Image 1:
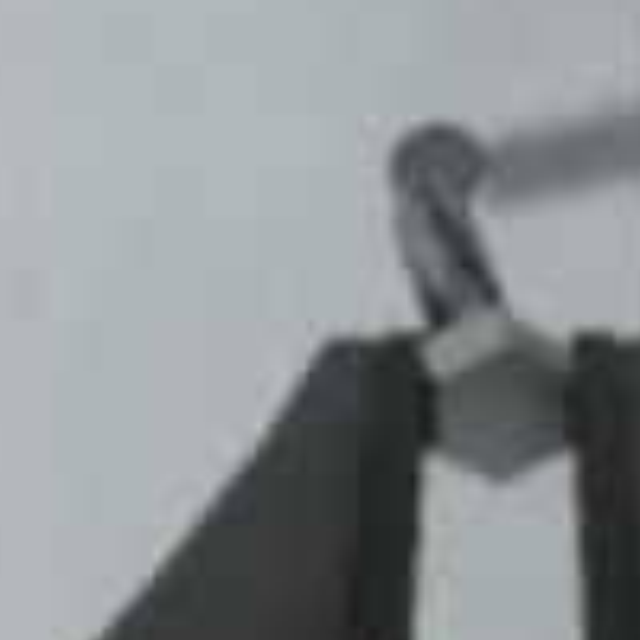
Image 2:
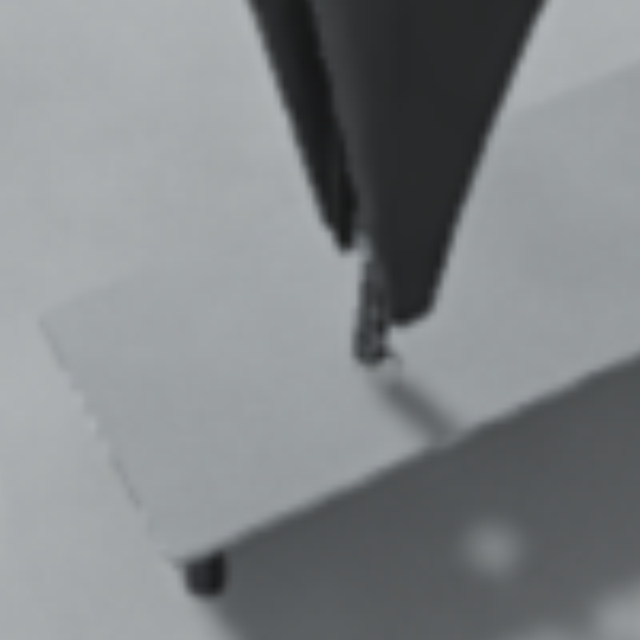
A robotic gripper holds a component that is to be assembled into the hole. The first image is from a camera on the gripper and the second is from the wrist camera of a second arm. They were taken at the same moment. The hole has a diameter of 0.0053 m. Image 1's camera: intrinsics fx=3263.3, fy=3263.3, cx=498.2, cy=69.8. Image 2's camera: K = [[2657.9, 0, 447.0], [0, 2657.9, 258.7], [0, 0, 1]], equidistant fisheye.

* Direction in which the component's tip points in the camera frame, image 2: [-0.09, 0.47, 0.88]
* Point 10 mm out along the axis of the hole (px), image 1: (434, 229)
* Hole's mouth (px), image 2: (379, 367)
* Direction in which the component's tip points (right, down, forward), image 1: [-0.13, -0.24, 0.96]
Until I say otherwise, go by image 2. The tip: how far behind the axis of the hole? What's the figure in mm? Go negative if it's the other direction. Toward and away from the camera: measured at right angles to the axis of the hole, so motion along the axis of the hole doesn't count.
-0.2
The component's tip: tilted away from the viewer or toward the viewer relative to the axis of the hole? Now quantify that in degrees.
Away, 6.1°
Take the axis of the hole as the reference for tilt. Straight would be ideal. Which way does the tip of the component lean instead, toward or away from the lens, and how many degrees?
Away from the lens, 6.1°
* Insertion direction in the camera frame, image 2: [-0.03, 0.56, 0.83]
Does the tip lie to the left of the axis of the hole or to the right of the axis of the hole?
Left
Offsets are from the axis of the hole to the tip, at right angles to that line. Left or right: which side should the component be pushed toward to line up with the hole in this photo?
right
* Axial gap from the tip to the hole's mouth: 3.2 mm
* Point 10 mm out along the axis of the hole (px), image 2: (380, 317)
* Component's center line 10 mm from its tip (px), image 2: (374, 310)
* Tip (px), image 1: (428, 210)
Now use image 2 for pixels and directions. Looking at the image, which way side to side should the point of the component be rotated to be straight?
Right
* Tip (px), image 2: (368, 352)
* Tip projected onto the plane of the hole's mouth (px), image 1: (429, 192)
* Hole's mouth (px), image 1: (438, 171)
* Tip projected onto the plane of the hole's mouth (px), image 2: (368, 368)
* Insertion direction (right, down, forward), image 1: [0.00, -0.25, 0.97]
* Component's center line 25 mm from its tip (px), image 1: (488, 376)
